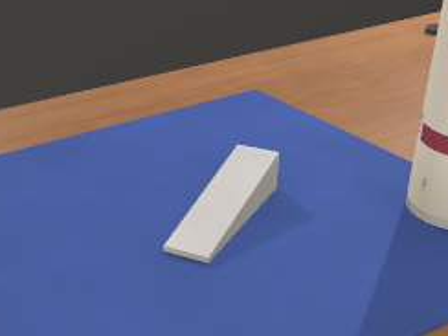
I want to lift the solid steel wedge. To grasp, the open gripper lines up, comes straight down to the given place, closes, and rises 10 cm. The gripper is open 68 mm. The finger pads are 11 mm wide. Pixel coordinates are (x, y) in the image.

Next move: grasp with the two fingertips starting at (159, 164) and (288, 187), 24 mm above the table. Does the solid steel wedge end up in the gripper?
No
